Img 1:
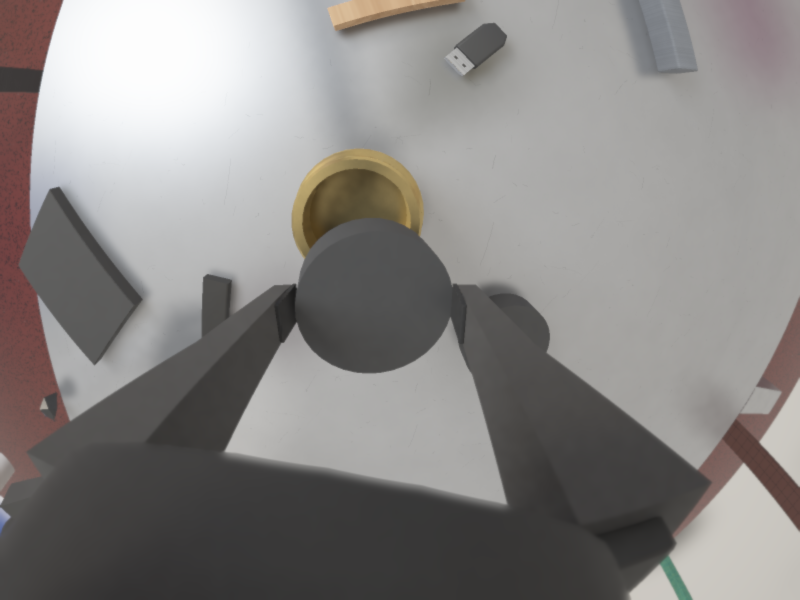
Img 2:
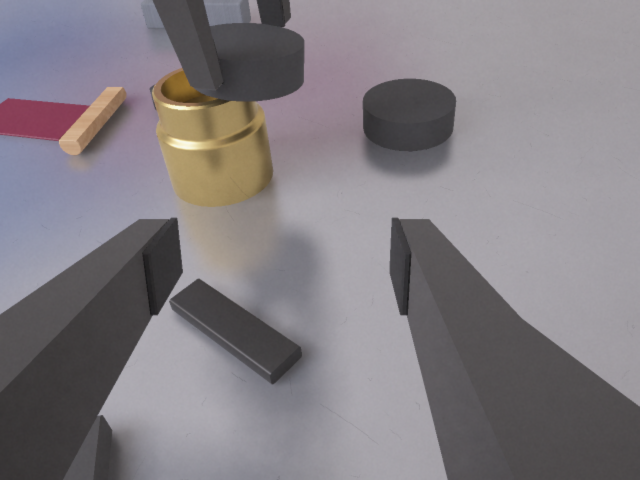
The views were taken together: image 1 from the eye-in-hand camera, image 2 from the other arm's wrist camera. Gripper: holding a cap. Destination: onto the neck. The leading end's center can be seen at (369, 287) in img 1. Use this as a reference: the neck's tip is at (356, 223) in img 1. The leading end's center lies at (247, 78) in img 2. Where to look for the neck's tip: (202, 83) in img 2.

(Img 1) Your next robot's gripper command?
Tilt the cap's back end 7° to the left and 3° nearer to the camera, pivoting on its leading end. Move the cap 8.1 mm to the left and 24.8 mm nearer to the camera. Then push it straight on.
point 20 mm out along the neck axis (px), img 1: (353, 234)
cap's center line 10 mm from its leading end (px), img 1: (372, 298)
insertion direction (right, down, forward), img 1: [-0.07, -0.39, 0.92]
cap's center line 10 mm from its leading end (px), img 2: (246, 59)
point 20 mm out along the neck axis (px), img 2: (193, 45)
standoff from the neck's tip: 4.0 mm
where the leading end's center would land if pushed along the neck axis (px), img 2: (248, 86)
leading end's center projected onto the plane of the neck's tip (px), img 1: (369, 283)
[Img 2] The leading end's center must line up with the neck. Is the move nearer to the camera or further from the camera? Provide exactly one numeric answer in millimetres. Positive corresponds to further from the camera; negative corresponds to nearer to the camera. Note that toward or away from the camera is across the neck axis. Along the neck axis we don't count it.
12.0
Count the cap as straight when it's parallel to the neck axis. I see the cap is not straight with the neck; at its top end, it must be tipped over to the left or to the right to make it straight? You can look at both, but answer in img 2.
It must be tipped to the left.
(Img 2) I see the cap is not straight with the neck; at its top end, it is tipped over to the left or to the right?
It is tipped to the right.
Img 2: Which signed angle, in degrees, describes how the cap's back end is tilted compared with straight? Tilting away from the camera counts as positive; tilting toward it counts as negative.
+3°
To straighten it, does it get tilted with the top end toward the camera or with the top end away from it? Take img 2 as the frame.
Top toward
